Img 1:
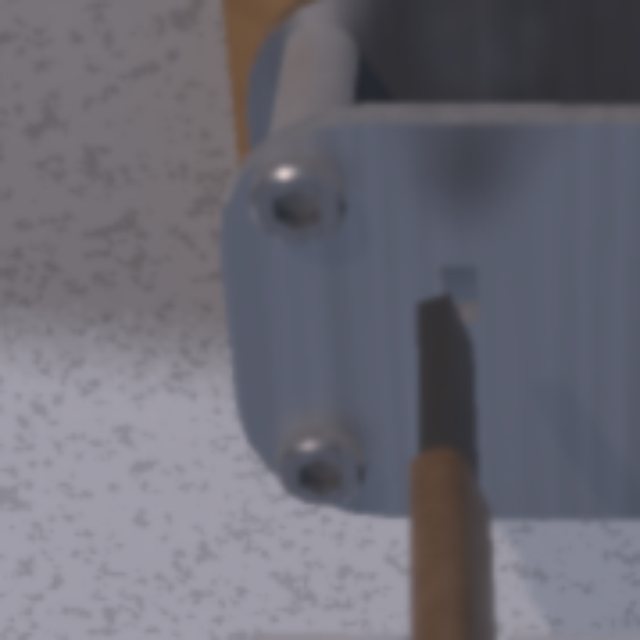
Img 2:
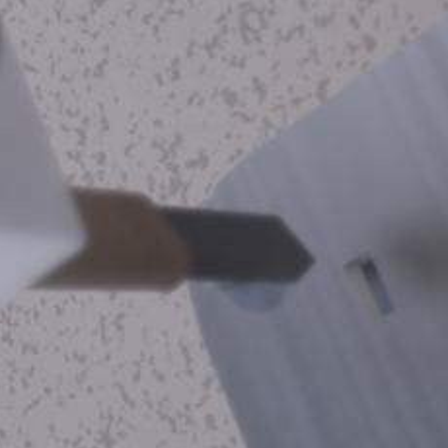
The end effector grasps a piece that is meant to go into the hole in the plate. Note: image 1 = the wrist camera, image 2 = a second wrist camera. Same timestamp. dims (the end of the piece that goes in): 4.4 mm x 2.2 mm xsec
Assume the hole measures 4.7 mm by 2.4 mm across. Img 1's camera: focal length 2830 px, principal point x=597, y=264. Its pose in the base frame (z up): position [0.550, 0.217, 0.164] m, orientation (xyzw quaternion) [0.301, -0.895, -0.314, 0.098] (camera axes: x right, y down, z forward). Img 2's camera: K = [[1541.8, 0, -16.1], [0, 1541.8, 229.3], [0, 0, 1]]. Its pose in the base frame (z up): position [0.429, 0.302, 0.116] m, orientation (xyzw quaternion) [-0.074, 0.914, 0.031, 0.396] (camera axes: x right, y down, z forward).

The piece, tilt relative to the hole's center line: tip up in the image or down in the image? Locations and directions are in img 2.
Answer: Down
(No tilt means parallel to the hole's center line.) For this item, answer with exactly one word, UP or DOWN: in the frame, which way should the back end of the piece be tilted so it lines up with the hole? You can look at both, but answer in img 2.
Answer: DOWN
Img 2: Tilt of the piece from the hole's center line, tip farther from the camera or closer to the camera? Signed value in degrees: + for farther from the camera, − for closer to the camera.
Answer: +3.7
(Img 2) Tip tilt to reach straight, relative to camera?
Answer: 3.7° toward the camera.
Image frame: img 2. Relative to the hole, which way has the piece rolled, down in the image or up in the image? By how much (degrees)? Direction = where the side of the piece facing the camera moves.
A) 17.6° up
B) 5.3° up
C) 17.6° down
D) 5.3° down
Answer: A
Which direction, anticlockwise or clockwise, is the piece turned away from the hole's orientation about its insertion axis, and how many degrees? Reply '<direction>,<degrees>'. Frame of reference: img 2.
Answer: anticlockwise,17.6
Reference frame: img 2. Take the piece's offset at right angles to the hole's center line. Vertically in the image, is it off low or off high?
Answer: High
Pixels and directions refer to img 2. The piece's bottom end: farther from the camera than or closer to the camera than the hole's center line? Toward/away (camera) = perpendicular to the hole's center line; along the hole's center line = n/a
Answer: Farther
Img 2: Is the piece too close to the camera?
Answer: No.
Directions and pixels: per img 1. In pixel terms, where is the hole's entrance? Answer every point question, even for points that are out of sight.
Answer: x=459, y=294
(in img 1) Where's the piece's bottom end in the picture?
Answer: x=445, y=322
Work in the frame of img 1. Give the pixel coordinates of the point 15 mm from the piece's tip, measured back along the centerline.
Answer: x=450, y=485
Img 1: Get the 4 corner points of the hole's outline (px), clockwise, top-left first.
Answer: x=440, y=265, x=477, y=266, x=479, y=322, x=442, y=321
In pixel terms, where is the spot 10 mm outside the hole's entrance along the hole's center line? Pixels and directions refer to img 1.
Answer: x=451, y=395
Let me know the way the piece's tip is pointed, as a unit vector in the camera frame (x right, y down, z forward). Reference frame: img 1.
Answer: [-0.06, -0.62, 0.79]
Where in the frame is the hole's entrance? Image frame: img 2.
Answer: x=368, y=287
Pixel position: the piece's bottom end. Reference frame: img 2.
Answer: x=288, y=249
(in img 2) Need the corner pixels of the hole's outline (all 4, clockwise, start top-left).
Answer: x=343, y=265, x=368, y=250, x=395, y=309, x=369, y=324
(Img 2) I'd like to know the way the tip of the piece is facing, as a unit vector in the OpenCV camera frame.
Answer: [0.69, 0.04, 0.73]
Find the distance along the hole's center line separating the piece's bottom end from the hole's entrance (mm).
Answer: 7
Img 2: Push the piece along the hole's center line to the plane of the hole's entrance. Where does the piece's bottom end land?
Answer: x=345, y=248
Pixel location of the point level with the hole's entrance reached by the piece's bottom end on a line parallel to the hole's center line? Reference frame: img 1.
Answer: x=451, y=253
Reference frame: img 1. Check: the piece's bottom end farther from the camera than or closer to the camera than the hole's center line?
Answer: Closer
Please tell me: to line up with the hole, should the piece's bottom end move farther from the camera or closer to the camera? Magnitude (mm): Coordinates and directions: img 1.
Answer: 3 mm farther
